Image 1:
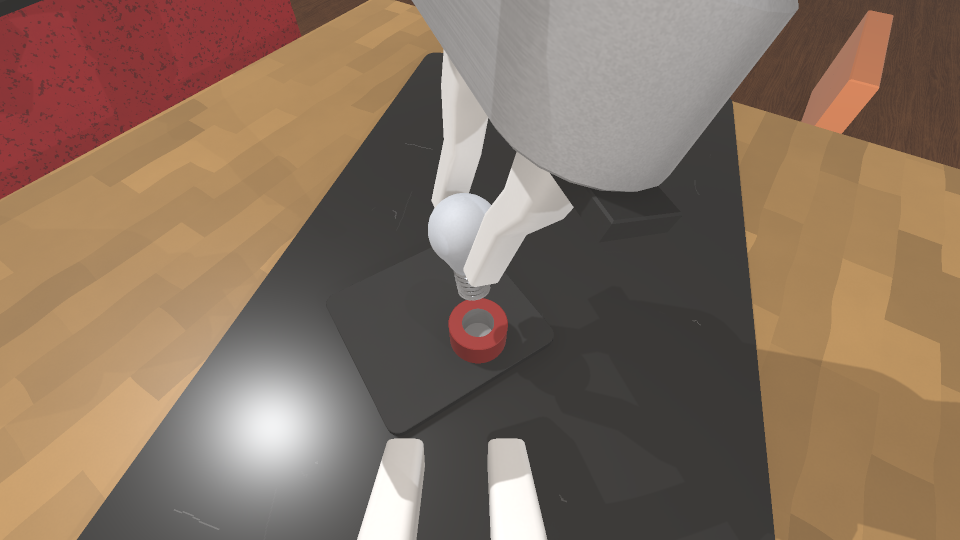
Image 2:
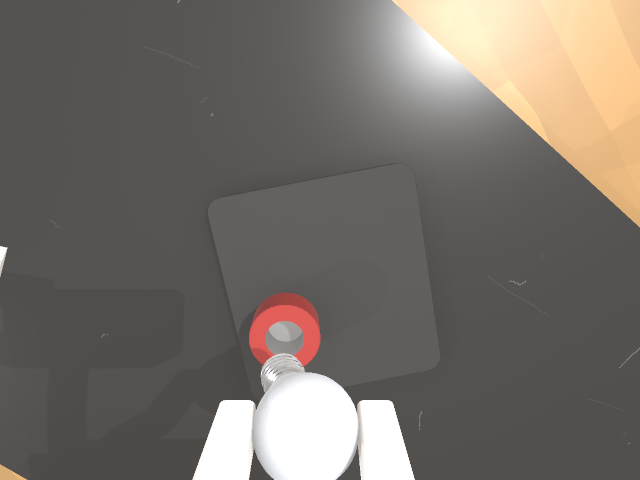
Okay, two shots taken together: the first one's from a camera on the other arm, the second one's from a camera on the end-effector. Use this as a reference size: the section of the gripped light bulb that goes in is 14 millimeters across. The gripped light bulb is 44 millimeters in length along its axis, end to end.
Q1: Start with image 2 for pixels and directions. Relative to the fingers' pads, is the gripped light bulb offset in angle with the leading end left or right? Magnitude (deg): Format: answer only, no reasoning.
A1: 17° left

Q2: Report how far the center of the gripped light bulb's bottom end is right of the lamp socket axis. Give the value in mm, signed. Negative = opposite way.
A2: -0.2

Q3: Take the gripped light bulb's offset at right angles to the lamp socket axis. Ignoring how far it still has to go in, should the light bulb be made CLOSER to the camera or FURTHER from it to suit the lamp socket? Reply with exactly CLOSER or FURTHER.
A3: FURTHER

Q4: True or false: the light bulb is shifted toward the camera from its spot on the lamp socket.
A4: True
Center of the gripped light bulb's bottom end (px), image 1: (474, 289)
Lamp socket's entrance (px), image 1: (478, 322)
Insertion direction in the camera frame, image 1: [0.01, 0.58, 0.81]
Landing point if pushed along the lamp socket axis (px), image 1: (474, 323)
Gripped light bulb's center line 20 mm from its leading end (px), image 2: (296, 406)
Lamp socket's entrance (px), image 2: (284, 339)
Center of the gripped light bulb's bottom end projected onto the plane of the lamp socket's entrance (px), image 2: (284, 334)
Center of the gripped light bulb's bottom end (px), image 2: (281, 372)
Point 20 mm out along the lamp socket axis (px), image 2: (282, 364)

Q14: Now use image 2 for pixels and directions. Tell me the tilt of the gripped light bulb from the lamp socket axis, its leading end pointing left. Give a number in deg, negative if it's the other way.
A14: 14

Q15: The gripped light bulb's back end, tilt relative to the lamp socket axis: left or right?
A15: Right

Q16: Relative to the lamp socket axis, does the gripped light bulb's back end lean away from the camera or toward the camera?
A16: Toward
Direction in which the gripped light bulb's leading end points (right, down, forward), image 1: [0.13, 0.75, 0.65]
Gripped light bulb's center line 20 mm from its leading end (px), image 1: (467, 252)

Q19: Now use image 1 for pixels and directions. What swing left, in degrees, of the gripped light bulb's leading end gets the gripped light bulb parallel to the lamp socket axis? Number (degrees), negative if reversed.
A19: 7

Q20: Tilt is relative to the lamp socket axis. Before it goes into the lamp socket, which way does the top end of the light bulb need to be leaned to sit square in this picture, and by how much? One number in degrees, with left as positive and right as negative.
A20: -7°
